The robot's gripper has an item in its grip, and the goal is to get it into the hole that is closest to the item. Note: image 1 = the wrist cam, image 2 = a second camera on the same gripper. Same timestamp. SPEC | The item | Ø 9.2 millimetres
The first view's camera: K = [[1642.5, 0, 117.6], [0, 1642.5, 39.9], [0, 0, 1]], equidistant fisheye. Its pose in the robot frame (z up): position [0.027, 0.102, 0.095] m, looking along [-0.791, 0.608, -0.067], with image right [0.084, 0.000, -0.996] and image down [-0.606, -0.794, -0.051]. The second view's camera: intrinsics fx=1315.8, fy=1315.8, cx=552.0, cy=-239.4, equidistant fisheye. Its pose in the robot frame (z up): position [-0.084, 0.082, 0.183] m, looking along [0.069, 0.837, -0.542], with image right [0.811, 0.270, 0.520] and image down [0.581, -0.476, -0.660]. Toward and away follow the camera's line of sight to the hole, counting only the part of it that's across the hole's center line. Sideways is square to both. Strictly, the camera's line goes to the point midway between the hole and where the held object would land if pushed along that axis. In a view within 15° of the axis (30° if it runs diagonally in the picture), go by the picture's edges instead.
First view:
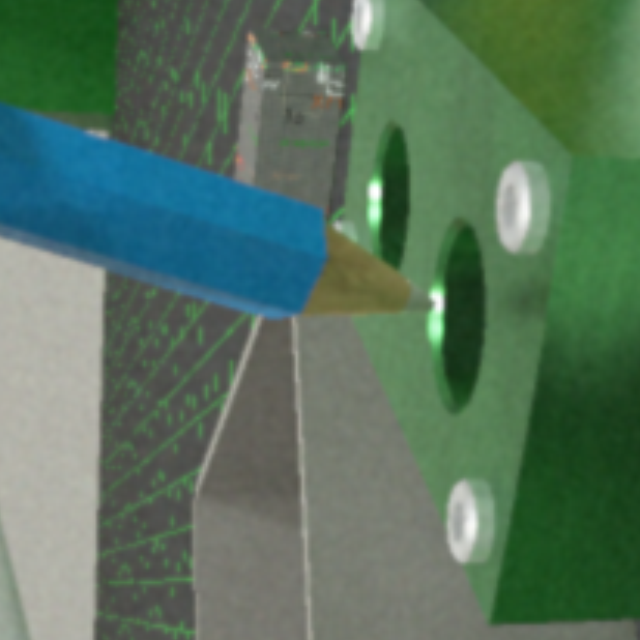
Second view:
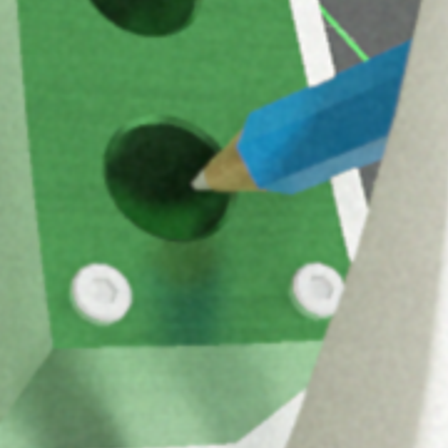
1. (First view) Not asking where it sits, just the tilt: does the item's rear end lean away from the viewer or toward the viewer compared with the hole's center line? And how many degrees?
16° toward
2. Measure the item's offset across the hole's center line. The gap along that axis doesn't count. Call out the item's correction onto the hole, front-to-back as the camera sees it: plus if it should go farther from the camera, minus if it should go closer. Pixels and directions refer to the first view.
+2.6 mm
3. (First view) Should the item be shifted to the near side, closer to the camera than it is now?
No
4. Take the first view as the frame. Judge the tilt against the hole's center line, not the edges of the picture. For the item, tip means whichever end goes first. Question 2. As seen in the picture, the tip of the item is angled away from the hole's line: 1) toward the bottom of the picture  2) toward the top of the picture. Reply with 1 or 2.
1
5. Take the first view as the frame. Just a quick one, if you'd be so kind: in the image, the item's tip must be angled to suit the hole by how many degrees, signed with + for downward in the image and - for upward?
-13°
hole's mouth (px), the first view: [456, 316]
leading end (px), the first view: [434, 305]
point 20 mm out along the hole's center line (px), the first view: [201, 309]
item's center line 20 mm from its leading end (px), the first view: [200, 234]
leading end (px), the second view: [196, 184]
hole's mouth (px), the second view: [171, 177]
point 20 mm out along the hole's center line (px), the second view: [235, 88]
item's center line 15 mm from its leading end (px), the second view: [290, 145]
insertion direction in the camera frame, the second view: [-0.52, 0.66, 0.54]
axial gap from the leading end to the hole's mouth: 2.6 mm
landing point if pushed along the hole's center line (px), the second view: [188, 194]
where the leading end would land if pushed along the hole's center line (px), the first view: [466, 306]
